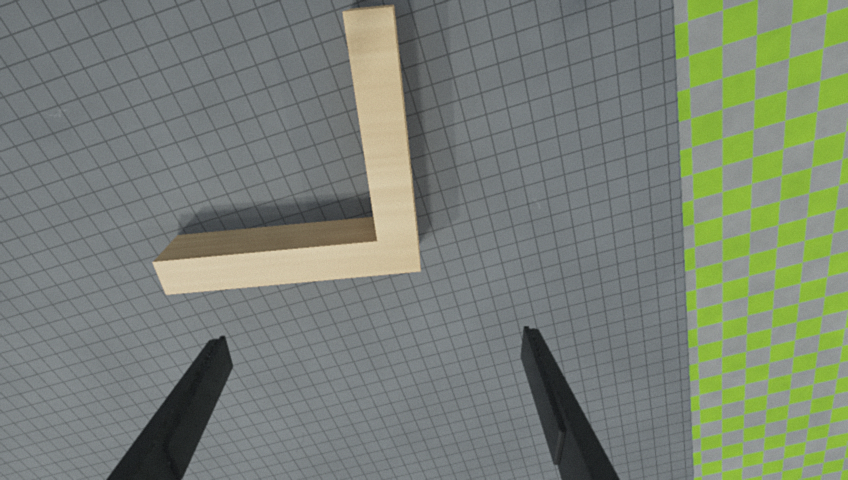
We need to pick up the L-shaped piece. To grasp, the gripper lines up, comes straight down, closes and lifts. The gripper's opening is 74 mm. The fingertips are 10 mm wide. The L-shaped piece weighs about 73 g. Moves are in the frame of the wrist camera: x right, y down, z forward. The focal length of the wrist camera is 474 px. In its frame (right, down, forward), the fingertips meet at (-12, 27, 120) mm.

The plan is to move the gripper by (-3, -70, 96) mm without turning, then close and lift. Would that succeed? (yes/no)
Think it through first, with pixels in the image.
Open fingertips: (308, 147) and (471, 144)
Their height above the table: 17 mm
Way in: clear.
The fingers overlap it by 11 mm from their tips.
Width at the pads: 19 mm
Once gripped, the pads press on it head-on.
Weight: about 73 g
Center of mass: (331, 202), 40 mm horizontally from the middle of where it's gripped
The pads can hold that.
Answer: yes

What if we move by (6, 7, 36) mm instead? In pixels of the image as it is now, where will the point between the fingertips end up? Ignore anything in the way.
(406, 341)

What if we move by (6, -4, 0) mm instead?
(398, 328)
